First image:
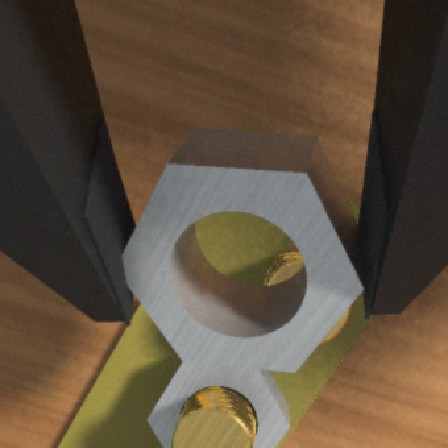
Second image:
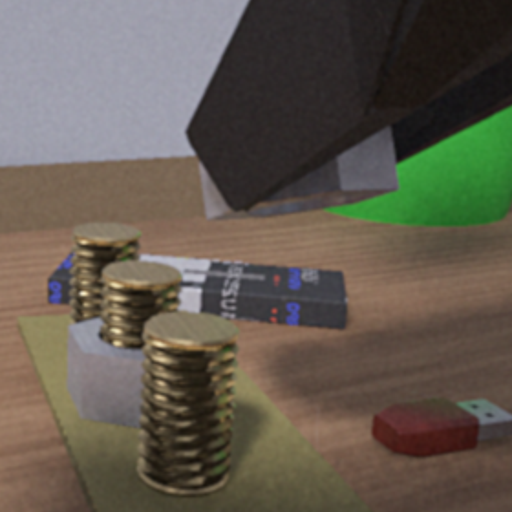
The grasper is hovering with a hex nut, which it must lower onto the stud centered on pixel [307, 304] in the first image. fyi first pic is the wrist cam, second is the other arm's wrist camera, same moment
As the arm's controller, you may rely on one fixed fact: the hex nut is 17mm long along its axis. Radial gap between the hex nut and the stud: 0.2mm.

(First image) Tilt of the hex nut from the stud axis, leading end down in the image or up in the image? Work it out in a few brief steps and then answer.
Leading end at [254, 231]
10 mm back along its center line: [245, 257]
If it were straight, that would be at [252, 235]
The difference has a component of 22.8 px down in the image
At about 6.67 px/mm, that's 22.8 / 6.67 = 3.4 mm
Its tail end leans asin(3.4 / 10) = 20° that way, so its leading end points up in the image
=> up
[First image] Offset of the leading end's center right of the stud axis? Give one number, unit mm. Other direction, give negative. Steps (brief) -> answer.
Leading end at [254, 231], stud at [307, 304]
Gap along the axis ≈ 26.6 mm
Pushed straight on, it lands at [259, 223]
Its miss has a component of 47.8 px left
Scale that way ≈ 4.73 px/mm
Offset = 47.8 / 4.73 = 10.1 mm
=> -10.1
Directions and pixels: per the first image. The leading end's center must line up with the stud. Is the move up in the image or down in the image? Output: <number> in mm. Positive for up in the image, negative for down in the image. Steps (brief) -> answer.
Leading end at [254, 231], stud at [307, 304]
Gap along the axis ≈ 26.6 mm
Pushed straight on, it lands at [259, 223]
Its miss has a component of 81.2 px up in the image
Scale that way ≈ 4.81 px/mm
Offset = 81.2 / 4.81 = 16.9 mm
=> -16.9
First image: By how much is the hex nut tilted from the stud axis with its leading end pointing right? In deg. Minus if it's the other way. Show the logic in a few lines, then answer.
Leading end at [254, 231]
10 mm back along its center line: [245, 257]
If it were straight, that would be at [252, 235]
The difference has a component of 7.5 px left
At about 6.48 px/mm, that's 7.5 / 6.48 = 1.2 mm
Its tail end leans asin(1.2 / 10) = 7° that way, so its leading end points right
=> 7
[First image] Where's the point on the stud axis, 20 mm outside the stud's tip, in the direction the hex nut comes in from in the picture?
[311, 323]
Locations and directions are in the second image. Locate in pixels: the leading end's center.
[300, 206]
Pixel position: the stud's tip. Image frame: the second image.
[191, 326]
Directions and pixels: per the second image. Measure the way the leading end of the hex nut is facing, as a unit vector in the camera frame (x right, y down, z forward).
[0.13, 0.99, -0.06]
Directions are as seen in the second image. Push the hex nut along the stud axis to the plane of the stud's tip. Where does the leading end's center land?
[289, 336]
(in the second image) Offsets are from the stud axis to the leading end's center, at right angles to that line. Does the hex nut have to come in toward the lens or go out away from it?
out
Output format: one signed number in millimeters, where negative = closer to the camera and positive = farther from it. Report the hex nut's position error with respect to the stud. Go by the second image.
-1.7
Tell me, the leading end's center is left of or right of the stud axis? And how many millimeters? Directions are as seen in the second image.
right, 19.6 mm
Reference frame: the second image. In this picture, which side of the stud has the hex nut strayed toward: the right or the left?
It has strayed toward the right.
